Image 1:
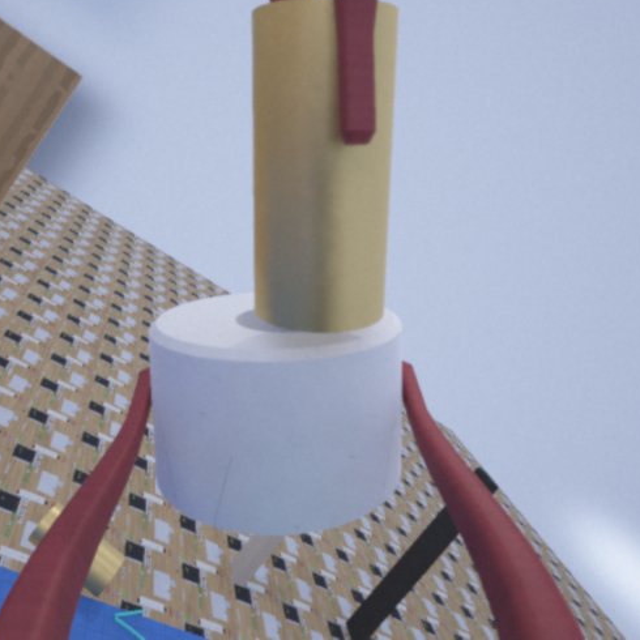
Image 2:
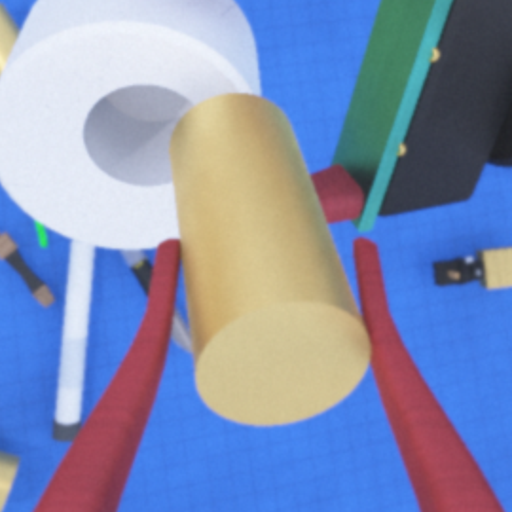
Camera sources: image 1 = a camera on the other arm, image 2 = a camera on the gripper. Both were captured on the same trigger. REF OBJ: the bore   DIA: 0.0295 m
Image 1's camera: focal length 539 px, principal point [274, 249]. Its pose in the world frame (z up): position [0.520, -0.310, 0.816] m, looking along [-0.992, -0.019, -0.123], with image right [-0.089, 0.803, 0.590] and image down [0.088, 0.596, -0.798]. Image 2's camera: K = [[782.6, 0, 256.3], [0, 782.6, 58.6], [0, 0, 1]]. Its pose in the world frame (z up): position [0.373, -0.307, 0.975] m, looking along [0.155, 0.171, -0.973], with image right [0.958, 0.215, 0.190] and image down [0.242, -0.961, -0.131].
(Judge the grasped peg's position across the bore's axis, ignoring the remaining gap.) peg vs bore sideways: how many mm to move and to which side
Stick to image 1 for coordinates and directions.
6.5 mm, left

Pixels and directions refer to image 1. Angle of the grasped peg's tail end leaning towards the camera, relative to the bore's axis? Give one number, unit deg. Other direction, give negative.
6

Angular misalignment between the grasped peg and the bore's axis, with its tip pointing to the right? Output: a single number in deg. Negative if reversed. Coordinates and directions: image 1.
-2

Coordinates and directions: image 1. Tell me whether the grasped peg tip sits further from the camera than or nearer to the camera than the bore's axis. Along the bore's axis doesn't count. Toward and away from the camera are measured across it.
Nearer

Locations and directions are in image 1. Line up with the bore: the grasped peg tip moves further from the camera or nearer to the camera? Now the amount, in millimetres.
19.3 mm further

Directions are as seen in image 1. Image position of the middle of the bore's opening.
[291, 317]

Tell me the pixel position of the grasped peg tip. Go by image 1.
[318, 308]

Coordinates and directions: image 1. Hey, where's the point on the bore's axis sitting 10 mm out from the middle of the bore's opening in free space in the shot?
[290, 279]

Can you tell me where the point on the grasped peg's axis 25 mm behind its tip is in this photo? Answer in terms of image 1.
[320, 197]

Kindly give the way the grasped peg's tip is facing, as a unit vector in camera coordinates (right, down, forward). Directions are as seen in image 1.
[0.00, 0.97, 0.23]

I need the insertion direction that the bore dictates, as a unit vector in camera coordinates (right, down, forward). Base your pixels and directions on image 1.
[0.02, 0.99, 0.12]

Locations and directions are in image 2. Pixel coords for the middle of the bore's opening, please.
[145, 137]

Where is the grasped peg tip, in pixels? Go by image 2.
[232, 146]

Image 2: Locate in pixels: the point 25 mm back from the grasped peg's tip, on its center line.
[249, 217]

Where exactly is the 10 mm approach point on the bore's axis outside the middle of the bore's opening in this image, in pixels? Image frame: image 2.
[142, 162]

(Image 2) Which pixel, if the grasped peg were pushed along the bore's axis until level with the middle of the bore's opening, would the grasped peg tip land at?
[231, 129]

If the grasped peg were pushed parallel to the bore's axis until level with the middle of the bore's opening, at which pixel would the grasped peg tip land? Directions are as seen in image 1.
[318, 338]

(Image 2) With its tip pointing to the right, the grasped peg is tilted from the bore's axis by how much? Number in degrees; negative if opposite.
-6

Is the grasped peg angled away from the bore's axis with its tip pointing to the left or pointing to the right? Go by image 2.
Left

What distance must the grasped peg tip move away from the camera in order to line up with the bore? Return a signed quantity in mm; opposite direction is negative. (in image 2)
3.1

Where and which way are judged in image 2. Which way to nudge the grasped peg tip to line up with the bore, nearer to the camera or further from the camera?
Further
